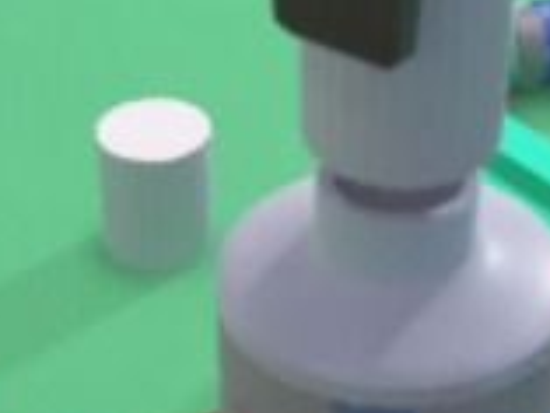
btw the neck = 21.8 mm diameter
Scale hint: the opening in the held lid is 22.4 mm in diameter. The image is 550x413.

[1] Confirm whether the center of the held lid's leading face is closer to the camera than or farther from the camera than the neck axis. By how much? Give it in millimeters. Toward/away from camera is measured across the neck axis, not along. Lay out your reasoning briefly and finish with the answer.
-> Lower end at (401, 131), neck at (398, 174)
Gap along the axis ≈ 6.7 mm
Pushed straight on, it lands at (399, 174)
Its miss has a component of 0.6 px closer to the camera
Scale that way ≈ 4.32 px/mm
Offset = 0.6 / 4.32 = 0.1 mm
So: closer, 0.1 mm

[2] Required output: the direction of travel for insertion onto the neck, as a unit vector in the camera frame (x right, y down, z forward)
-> [0.00, 0.84, 0.54]

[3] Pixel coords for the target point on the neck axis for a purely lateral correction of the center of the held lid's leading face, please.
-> (399, 130)
